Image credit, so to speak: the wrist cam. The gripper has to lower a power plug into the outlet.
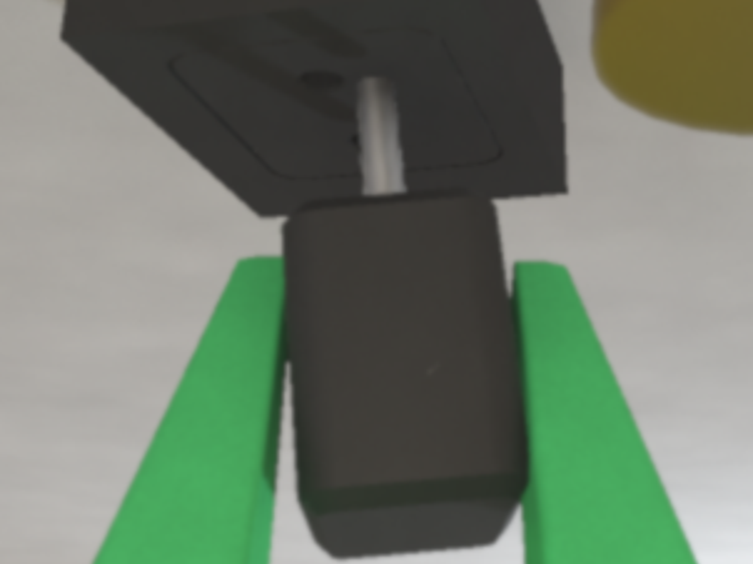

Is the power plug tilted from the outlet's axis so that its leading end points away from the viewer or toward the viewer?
Away
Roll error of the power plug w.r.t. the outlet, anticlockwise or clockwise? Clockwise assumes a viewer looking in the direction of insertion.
Clockwise
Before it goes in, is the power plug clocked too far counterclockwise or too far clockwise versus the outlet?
clockwise
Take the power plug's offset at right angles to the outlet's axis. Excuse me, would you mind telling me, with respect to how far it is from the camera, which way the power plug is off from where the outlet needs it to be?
Too near the camera
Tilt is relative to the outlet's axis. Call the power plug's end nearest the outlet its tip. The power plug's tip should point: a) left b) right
b
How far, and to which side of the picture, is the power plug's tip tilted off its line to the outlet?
6° to the left
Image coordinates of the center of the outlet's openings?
(346, 113)
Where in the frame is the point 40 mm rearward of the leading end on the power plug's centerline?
(407, 450)
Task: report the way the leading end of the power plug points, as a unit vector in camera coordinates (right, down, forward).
[-0.08, -0.90, 0.43]
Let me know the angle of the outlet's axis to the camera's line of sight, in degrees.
66°
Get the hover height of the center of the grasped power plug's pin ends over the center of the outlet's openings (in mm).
2.4 mm
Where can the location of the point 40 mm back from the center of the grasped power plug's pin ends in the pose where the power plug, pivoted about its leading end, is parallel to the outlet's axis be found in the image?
(367, 454)
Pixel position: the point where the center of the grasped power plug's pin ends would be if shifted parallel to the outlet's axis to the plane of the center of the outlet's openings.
(376, 100)
